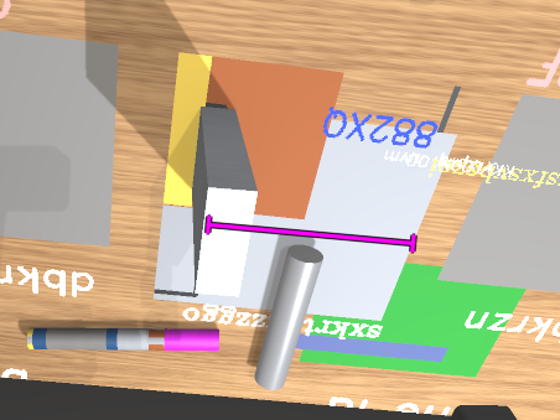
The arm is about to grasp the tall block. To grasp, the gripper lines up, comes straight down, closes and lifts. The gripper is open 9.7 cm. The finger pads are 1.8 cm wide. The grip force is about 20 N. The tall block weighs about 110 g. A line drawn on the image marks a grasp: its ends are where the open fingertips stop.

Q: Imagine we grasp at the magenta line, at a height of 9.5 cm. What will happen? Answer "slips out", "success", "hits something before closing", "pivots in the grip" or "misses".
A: hits something before closing
